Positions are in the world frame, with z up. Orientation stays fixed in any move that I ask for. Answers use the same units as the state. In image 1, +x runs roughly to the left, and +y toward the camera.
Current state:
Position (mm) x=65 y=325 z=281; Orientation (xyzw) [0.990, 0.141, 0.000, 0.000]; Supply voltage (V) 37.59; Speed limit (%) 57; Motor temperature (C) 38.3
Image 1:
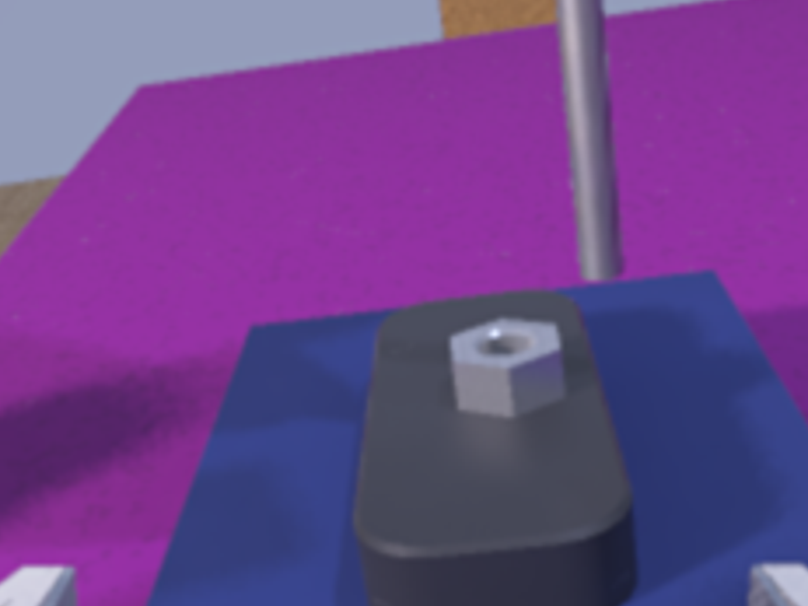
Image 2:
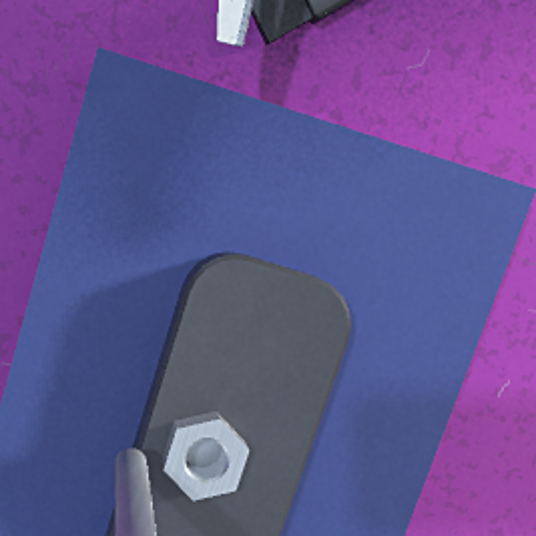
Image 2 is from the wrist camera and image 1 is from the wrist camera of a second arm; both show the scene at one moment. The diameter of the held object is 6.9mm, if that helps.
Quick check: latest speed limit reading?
57%

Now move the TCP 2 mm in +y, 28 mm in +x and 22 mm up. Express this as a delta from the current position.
x=28 y=2 z=22
